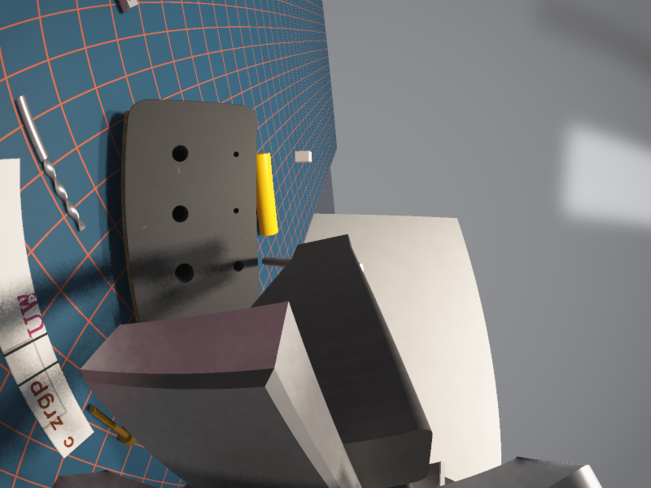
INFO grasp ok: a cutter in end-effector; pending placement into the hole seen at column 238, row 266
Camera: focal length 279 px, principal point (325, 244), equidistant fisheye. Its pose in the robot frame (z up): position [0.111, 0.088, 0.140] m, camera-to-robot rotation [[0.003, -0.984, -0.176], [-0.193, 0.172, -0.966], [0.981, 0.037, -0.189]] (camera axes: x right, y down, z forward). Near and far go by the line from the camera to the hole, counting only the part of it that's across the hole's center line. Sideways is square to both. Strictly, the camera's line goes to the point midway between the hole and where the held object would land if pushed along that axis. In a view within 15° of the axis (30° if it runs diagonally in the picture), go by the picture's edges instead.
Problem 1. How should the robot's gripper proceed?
Tilt the cutter's tail end 10.1 degrees toward the bottom of the picture and 2.3 degrees nearer to the camera, pivoting on its leading end. Move the cutter 10.1 mm toward the bottom of the picture and 13.3 mm nearer to the camera. Then push it straight in.
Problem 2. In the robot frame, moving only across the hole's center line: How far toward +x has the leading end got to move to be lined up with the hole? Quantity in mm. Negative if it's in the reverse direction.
-0.9
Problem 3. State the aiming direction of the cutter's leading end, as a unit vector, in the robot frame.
[-0.13, -0.57, -0.81]
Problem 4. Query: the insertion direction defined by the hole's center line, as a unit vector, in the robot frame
[-0.01, -0.68, -0.73]
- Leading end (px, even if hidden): (265, 261)
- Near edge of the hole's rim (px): (234, 263)
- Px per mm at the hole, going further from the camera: 1.6
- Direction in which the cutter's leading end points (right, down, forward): [-0.69, 0.00, 0.73]
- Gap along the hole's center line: 0.5 mm
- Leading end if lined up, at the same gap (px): (238, 266)
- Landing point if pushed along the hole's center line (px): (264, 260)
